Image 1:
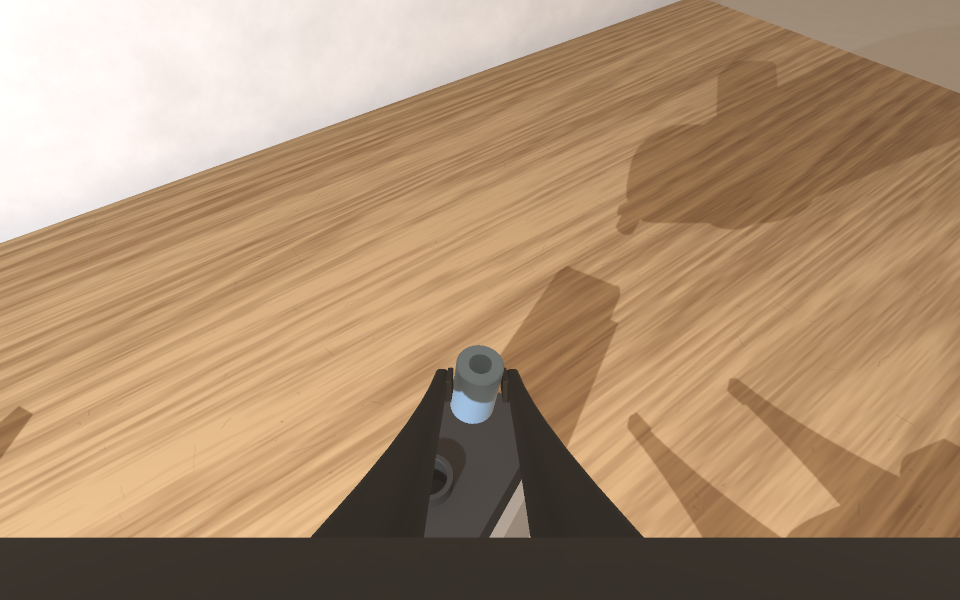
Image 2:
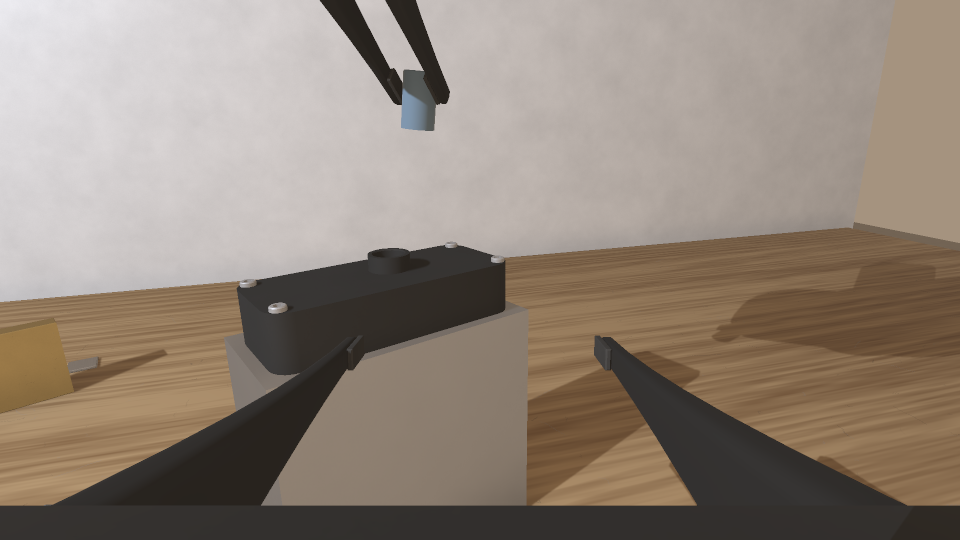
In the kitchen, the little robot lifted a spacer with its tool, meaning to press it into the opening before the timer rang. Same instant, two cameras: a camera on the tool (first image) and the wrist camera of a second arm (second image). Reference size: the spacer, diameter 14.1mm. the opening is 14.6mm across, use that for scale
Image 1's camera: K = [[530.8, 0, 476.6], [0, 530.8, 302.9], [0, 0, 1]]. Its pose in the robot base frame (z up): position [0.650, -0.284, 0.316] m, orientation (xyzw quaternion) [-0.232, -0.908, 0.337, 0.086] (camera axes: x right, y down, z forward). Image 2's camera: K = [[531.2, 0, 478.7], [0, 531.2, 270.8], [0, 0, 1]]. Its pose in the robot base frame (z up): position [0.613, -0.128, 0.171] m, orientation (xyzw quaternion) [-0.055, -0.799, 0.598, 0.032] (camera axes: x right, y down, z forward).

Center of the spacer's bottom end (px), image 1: (472, 404)
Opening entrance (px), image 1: (429, 476)
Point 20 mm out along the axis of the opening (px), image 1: (425, 454)
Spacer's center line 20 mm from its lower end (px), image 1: (479, 369)
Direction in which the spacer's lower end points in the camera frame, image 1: [-0.11, 0.65, 0.75]
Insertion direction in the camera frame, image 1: [0.00, 0.65, 0.76]
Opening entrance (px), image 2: (388, 253)
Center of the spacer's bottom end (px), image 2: (417, 128)
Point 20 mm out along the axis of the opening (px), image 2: (385, 210)
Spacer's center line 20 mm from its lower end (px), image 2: (420, 78)
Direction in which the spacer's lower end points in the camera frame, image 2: [-0.09, 0.94, 0.32]
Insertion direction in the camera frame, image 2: [0.02, 0.96, 0.28]
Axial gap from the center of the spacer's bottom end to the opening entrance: 55.4 mm
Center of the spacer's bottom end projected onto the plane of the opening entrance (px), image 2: (423, 255)
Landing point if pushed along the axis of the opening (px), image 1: (473, 474)
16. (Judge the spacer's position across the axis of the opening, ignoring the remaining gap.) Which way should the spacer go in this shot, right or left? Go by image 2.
It should go left.
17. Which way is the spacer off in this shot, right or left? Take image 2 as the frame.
It's off to the right.
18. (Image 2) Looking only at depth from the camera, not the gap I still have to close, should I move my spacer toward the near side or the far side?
Toward the far side.
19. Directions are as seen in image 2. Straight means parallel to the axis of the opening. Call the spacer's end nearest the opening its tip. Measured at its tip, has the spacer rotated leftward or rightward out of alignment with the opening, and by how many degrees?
Leftward, 6°
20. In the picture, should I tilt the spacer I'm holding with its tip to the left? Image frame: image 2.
No
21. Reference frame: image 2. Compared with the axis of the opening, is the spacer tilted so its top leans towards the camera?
Yes
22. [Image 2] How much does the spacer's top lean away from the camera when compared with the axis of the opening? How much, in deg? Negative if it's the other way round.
-3
